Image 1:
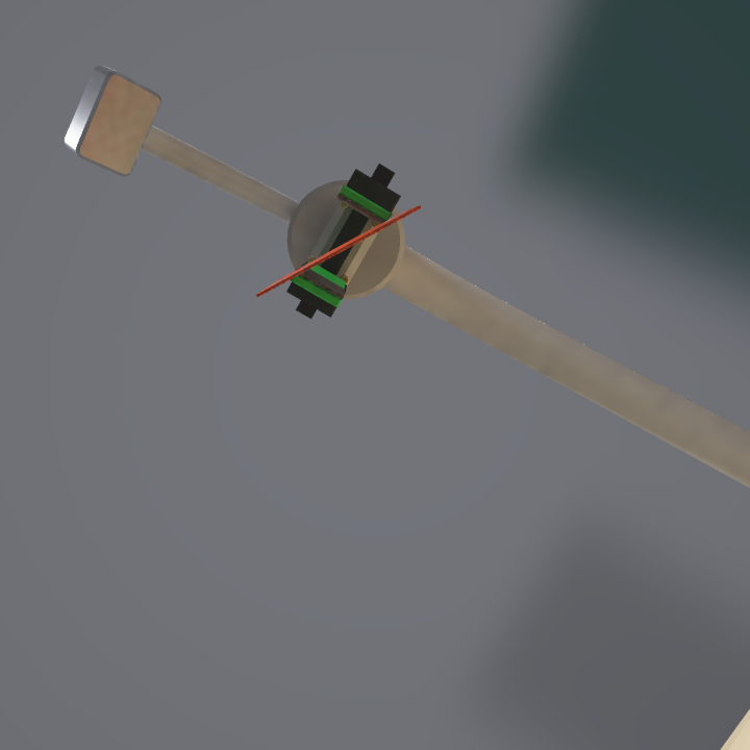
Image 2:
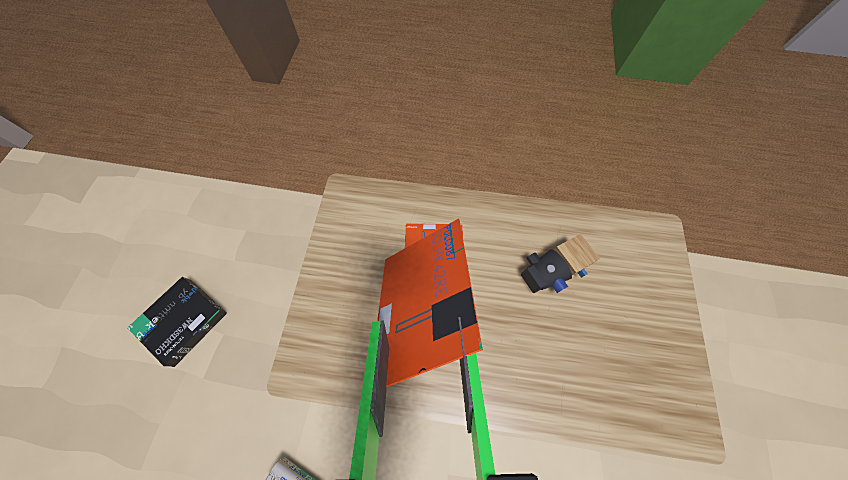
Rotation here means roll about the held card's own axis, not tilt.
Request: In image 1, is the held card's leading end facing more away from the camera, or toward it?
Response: Toward

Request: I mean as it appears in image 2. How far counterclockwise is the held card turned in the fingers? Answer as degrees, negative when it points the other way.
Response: 31

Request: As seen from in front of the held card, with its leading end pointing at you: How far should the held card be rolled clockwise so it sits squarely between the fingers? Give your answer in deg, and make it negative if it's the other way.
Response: -31
